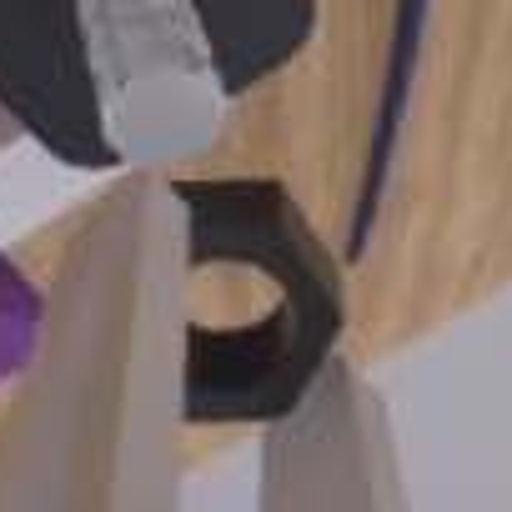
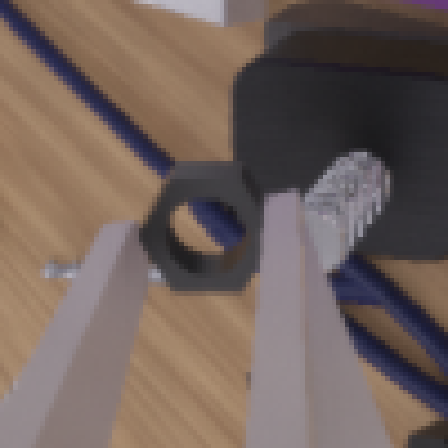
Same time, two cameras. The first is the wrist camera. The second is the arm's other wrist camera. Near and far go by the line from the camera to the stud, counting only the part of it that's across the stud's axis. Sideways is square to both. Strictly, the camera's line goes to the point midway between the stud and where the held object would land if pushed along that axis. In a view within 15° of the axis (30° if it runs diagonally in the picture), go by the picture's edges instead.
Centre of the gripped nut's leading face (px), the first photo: x=225, y=269
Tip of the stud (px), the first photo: x=166, y=120
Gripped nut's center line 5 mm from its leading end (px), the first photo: x=224, y=302
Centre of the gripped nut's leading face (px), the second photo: x=210, y=216
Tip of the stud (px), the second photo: x=311, y=243
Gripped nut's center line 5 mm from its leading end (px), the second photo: x=208, y=228
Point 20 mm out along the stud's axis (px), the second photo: x=260, y=305
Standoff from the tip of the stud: 3.1 mm
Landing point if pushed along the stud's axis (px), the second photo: x=219, y=208
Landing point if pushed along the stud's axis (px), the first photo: x=217, y=242
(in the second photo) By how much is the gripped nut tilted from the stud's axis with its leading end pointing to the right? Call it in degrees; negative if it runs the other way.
-12
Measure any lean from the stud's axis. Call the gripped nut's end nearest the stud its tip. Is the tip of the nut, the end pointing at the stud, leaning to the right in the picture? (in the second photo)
No
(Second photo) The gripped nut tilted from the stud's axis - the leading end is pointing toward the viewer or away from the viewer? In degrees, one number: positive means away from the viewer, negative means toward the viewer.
+15
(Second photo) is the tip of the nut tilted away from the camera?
yes
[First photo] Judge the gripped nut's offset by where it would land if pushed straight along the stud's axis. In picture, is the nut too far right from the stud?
Yes
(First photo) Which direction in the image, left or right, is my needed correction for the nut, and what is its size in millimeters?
Left, 1.2 mm
